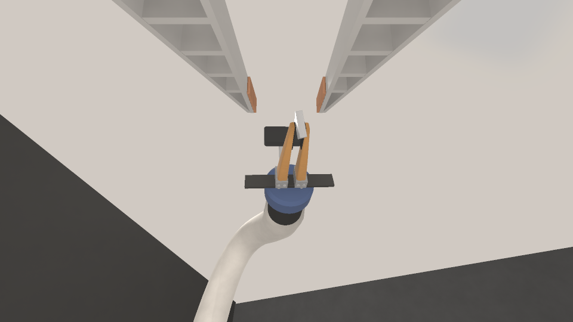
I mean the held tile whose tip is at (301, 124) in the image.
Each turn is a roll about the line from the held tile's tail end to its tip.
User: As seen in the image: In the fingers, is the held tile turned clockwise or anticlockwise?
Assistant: Anticlockwise

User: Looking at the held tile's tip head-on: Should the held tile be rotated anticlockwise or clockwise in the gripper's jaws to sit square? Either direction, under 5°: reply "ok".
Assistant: Clockwise
